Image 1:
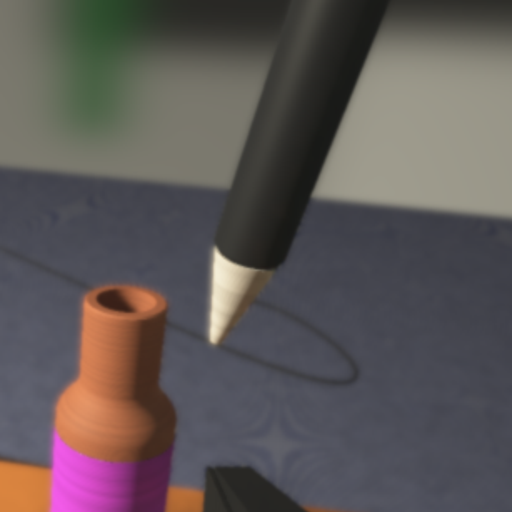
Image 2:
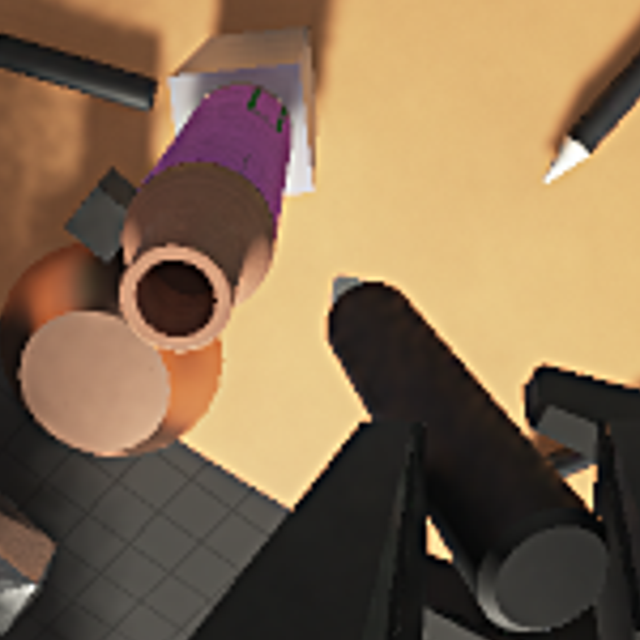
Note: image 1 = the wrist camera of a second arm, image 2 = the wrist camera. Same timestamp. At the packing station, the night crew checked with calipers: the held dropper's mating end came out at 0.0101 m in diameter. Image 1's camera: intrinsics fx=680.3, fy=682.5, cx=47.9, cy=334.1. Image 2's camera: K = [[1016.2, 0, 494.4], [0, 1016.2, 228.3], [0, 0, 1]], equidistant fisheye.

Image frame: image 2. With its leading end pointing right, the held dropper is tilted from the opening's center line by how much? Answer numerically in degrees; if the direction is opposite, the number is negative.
-11

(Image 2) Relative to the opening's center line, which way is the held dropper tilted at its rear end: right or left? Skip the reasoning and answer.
Right

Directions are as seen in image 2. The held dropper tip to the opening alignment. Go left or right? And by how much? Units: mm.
22 mm left

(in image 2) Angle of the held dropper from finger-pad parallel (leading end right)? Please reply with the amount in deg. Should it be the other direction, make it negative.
-20

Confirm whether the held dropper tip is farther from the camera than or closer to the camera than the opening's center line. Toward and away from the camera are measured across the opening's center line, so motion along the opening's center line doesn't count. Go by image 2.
Closer

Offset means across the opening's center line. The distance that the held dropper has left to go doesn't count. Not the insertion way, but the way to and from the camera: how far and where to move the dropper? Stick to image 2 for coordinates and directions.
8 mm farther from the camera

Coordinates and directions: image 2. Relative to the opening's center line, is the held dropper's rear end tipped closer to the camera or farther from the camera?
Closer

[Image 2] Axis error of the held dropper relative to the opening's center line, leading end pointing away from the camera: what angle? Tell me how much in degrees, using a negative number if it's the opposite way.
4
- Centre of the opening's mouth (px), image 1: [126, 300]
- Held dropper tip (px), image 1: [216, 340]
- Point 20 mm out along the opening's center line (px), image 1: [135, 196]
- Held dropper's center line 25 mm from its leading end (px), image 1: [266, 201]
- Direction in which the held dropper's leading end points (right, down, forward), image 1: [-0.15, 0.80, 0.58]
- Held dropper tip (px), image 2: [340, 281]
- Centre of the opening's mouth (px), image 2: [175, 298]
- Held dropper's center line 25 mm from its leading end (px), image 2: [386, 348]
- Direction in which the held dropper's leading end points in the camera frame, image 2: [-0.35, -0.25, 0.90]
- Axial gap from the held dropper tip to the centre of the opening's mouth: 1 mm
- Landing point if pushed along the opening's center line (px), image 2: [340, 278]
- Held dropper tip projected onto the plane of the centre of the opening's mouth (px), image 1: [214, 348]

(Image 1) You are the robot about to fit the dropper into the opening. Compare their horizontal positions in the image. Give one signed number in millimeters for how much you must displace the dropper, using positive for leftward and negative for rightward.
+16 mm

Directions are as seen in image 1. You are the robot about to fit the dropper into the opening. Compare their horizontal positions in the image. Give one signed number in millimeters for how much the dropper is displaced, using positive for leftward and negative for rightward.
-16 mm

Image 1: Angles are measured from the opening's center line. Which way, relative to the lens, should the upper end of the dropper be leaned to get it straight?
Away from the lens

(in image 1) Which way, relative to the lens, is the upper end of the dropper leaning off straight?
Toward the lens
